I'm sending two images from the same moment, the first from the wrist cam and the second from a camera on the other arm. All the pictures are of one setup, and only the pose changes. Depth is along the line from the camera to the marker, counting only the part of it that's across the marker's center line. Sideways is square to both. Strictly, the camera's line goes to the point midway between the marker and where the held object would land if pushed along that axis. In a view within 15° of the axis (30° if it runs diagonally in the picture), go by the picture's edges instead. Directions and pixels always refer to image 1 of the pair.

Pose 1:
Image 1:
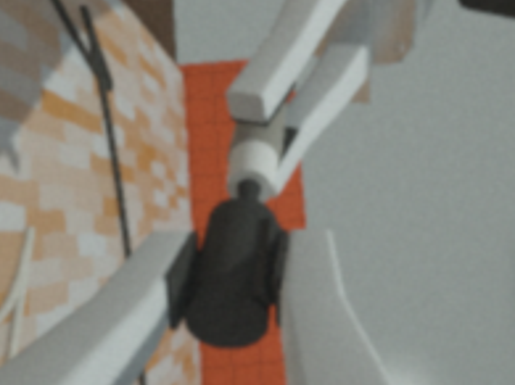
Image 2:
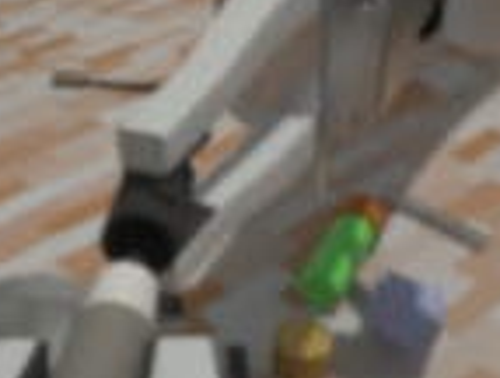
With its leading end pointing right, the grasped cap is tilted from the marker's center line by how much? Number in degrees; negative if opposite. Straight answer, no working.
0
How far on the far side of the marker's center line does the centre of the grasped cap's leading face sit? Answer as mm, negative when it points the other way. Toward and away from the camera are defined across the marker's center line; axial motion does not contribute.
0
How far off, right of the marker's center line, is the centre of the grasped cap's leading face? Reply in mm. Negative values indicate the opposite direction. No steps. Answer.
0
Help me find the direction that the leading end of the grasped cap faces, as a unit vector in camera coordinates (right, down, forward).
[-0.01, -0.56, 0.83]

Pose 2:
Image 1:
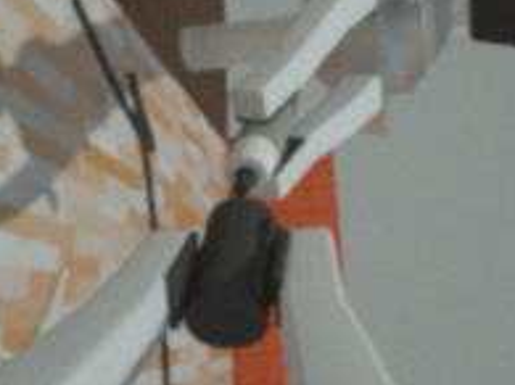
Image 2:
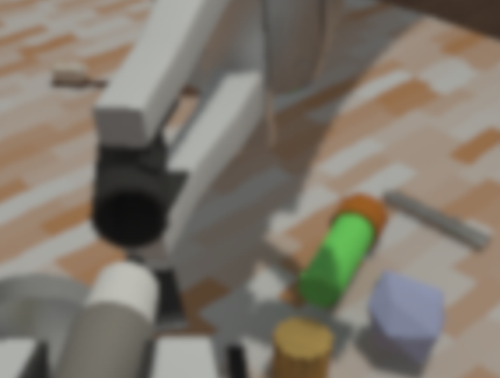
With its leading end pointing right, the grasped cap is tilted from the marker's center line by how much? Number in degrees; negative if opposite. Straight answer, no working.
-7
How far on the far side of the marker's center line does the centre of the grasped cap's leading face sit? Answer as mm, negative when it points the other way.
1
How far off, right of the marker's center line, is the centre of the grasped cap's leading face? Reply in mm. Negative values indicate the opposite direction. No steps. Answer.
4
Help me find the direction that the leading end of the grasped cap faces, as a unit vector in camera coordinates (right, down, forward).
[-0.01, -0.56, 0.83]

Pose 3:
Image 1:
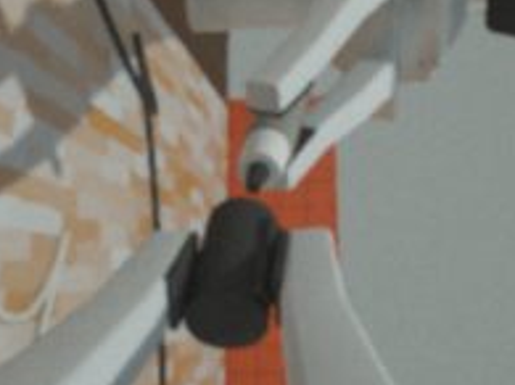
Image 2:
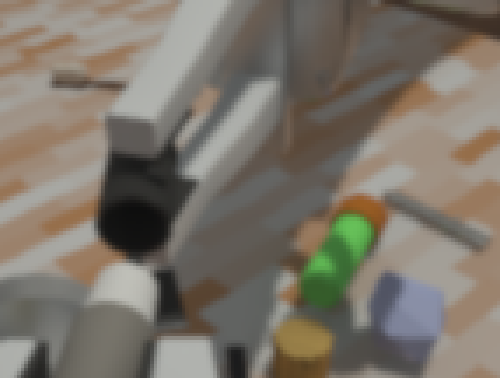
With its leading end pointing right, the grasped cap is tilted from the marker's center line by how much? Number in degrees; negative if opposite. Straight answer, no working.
-7
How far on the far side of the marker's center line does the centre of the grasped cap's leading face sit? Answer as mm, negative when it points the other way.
2
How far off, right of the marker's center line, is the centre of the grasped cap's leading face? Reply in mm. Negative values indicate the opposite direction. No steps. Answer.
1
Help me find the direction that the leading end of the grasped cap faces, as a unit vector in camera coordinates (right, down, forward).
[-0.01, -0.56, 0.83]

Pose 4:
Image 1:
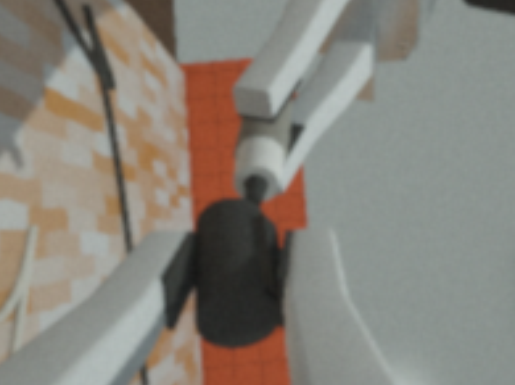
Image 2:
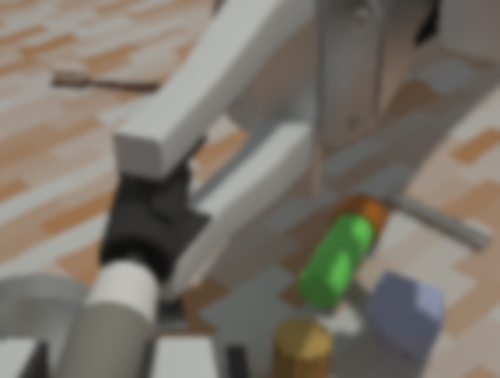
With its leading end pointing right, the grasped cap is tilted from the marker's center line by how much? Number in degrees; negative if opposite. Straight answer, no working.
-10
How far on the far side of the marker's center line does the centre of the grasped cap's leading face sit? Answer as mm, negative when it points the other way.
2
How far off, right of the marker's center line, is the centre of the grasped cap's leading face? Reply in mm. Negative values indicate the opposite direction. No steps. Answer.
-4
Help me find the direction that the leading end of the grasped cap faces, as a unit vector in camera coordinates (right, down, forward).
[-0.19, -0.54, 0.82]

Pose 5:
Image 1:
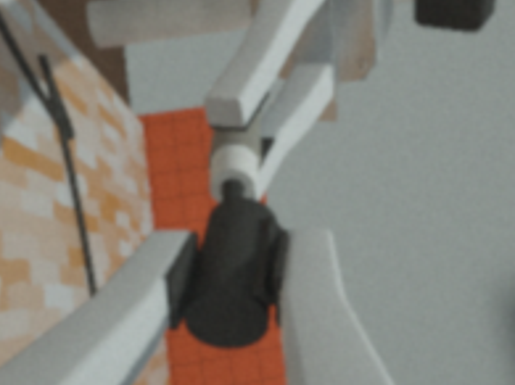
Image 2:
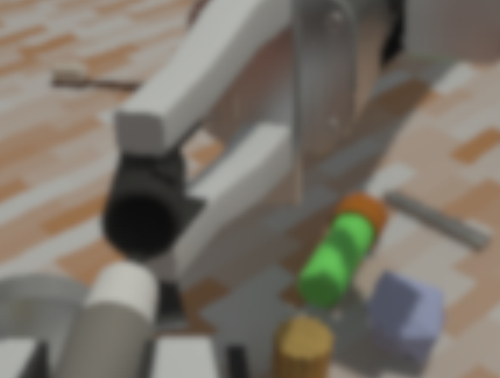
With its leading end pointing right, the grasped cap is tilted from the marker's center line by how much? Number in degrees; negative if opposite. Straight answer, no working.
5
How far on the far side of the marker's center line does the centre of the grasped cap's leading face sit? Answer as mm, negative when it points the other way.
-1
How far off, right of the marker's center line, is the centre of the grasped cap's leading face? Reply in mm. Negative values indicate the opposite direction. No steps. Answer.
3
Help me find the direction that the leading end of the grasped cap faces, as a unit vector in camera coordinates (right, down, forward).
[-0.01, -0.56, 0.83]

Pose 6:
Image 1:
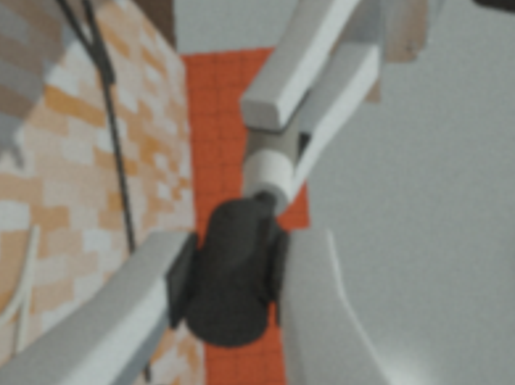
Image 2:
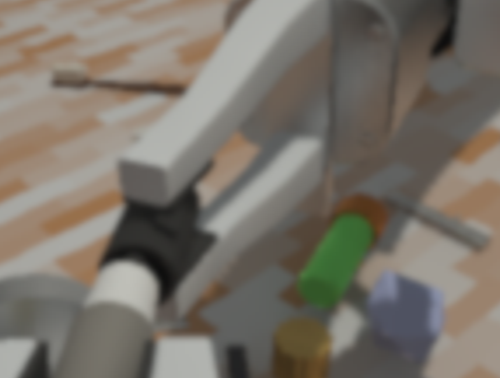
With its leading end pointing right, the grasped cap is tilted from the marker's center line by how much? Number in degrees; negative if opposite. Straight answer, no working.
1
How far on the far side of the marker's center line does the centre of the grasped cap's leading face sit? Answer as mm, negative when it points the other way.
1
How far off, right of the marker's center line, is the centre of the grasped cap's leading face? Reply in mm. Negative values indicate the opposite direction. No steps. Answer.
-4
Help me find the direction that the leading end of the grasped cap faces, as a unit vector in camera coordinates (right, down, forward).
[-0.01, -0.53, 0.85]
